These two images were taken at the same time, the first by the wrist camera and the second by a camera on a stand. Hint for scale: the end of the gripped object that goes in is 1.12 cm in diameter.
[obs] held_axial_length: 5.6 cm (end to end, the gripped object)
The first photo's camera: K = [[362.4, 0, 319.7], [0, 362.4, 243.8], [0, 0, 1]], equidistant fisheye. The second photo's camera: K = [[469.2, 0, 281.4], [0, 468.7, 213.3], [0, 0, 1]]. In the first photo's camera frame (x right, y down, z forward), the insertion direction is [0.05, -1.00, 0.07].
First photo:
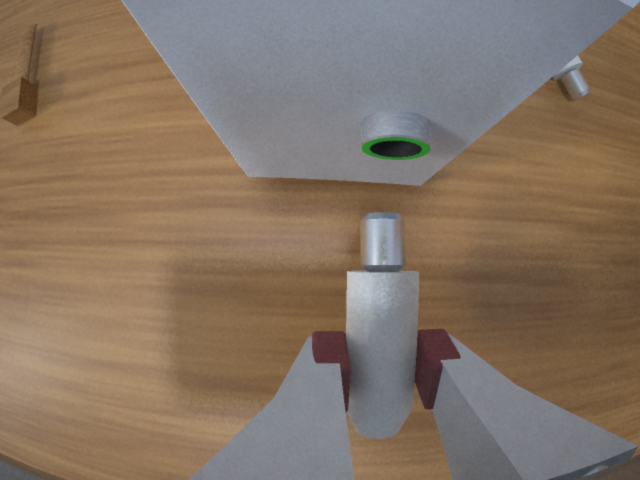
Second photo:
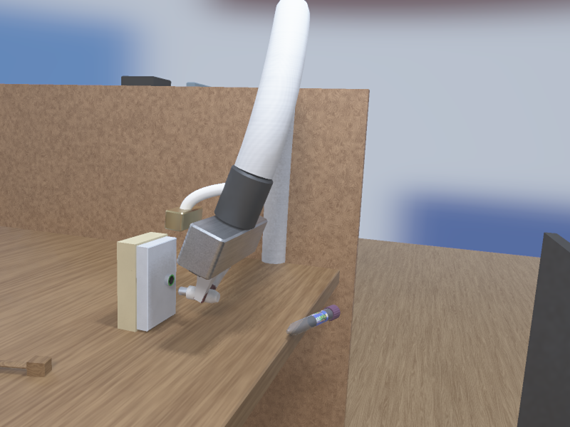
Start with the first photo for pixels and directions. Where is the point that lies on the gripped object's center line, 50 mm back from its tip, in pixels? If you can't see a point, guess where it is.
(378, 409)
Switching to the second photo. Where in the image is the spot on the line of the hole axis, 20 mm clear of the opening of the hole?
(184, 282)
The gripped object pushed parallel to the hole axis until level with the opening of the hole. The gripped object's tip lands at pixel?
(171, 289)
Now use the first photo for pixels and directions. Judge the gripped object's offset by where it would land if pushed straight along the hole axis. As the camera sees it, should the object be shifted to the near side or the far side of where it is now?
the near side
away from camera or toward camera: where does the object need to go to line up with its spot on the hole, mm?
toward camera, 11.7 mm
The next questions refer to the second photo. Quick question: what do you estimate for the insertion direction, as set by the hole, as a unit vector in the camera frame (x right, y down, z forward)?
[-0.94, -0.10, 0.32]
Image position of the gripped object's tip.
(179, 290)
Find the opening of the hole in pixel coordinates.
(171, 280)
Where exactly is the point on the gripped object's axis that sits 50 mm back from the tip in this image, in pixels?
(214, 296)
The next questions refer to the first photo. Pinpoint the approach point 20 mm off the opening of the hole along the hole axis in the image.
(394, 239)
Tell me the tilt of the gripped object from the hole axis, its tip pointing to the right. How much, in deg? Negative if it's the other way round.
-2
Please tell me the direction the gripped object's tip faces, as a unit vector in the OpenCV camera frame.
[0.01, -1.00, 0.04]
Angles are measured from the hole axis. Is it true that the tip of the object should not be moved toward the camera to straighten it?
Yes
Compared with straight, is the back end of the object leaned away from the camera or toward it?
Away from the camera
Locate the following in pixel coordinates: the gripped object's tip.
(383, 214)
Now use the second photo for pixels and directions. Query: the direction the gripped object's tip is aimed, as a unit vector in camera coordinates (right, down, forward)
[-0.95, -0.12, 0.28]
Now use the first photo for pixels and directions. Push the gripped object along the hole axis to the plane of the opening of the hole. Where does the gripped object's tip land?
(384, 164)
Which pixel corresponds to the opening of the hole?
(395, 149)
